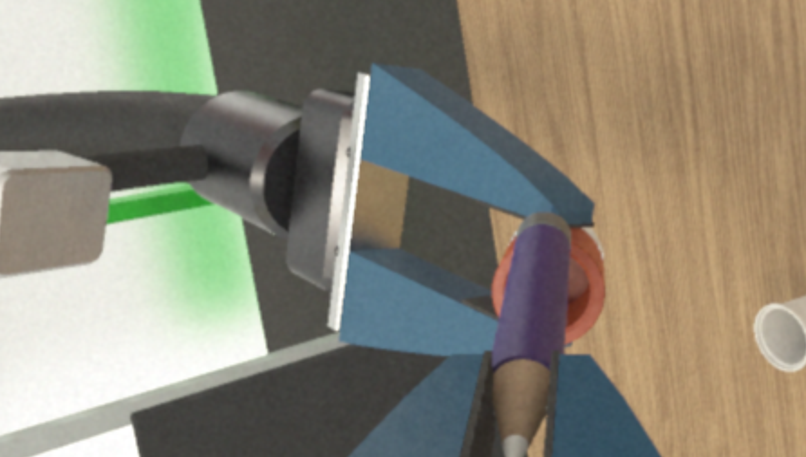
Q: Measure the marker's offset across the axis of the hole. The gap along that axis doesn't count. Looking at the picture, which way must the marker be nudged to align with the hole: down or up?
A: Down
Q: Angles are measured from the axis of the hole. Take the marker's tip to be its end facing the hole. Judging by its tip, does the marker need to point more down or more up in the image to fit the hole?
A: down
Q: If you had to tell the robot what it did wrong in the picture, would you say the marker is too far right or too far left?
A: I'd say it's too far left.
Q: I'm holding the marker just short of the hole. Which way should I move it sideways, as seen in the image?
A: Right.
